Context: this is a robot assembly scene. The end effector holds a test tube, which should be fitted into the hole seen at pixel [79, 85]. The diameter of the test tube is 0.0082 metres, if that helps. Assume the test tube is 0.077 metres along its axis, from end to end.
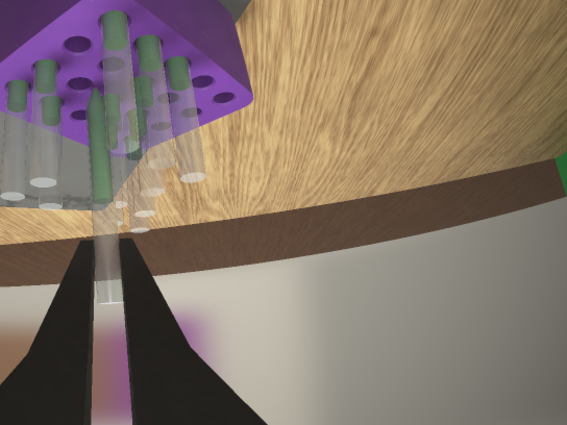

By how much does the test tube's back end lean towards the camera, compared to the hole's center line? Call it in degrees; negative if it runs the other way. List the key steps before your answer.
If it were straight, the test tube would be seen about 56° from end-on
It's seen about 60° from end-on
Its back end leans 60 - 56 = 4° away from the camera, so its tip points towards the camera
Answer: -4
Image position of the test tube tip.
(95, 88)
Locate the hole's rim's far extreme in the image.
(80, 91)
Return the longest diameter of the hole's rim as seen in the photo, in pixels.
24 px
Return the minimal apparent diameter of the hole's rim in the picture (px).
13 px
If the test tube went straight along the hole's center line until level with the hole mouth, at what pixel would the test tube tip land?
(95, 88)
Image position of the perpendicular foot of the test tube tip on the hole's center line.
(79, 85)
